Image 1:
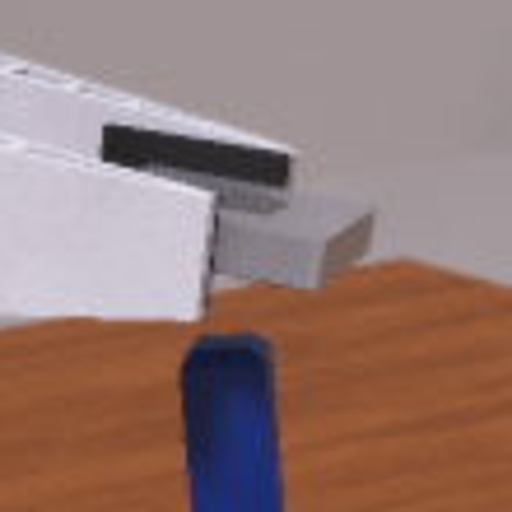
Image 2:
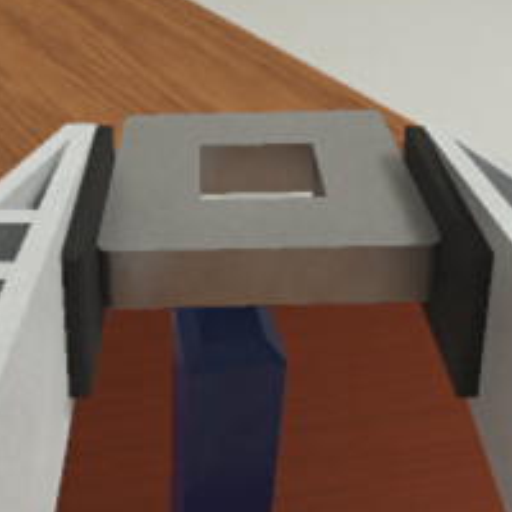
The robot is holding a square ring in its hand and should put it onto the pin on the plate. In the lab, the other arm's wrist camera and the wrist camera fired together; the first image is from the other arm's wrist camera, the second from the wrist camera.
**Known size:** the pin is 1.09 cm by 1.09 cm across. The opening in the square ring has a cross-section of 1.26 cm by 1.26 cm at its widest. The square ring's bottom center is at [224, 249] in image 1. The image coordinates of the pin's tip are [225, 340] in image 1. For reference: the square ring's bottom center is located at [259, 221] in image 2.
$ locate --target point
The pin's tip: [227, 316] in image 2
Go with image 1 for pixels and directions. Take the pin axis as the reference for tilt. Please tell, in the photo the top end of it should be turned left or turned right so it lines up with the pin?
left
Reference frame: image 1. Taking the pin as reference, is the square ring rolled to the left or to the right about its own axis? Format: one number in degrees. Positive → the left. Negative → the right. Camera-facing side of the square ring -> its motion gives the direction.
10
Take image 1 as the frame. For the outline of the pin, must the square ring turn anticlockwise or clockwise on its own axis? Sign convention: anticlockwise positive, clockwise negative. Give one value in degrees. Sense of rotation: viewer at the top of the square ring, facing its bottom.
10
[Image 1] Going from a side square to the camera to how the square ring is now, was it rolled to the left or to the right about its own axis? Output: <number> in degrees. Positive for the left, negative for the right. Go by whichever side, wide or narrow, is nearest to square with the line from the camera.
14
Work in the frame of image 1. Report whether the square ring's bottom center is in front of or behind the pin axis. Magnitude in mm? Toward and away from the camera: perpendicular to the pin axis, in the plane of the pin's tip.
3 mm in front
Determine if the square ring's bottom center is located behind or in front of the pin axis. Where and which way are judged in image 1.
in front
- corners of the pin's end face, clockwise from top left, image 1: [200, 335], [254, 332], [250, 345], [194, 348]
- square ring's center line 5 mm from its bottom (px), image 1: [230, 209]
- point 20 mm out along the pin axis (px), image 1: [212, 183]
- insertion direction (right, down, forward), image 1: [0.07, 0.96, 0.27]
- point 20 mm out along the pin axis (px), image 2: [235, 174]
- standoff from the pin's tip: 12 mm
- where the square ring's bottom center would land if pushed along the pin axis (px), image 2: [253, 304]
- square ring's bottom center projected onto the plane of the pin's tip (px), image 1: [232, 346]
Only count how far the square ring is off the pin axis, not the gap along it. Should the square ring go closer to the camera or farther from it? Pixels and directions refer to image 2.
Closer
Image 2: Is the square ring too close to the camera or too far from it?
Too far
